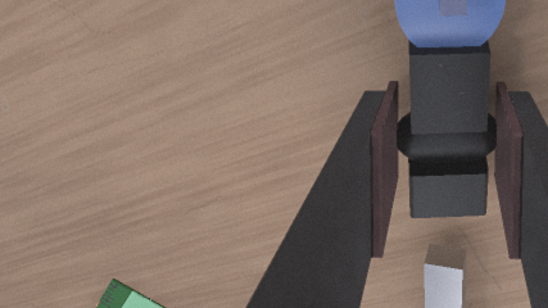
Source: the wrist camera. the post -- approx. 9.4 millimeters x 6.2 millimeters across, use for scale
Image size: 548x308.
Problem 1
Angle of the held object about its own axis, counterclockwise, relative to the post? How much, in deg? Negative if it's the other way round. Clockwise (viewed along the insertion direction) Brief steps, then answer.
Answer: Across its leading end, its midline runs from (409, 196) to (483, 194)
Matched to the post, that would run from (410, 190) to (483, 200)
So it's rolled about 15° counterclockwise
=> 15

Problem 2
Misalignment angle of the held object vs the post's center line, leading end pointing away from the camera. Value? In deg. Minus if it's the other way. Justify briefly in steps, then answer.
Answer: Leading end at (446, 195)
30 mm back along its center line: (447, 89)
If it were straight, that would be at (447, 89)
The difference has a component of 0.0 px closer to the camera
At about 2.91 px/mm, that's 0.0 / 2.91 = 0.0 mm
Its rear end leans asin(0.0 / 30) = 0° that way
=> 0
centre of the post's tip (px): (445, 256)
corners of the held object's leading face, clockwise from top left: (409, 175), (480, 173), (486, 216), (410, 219)
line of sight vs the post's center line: 40°

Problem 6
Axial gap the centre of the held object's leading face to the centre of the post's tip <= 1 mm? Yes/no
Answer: no
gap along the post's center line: 20.4 mm
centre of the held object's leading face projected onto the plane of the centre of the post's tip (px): (446, 256)
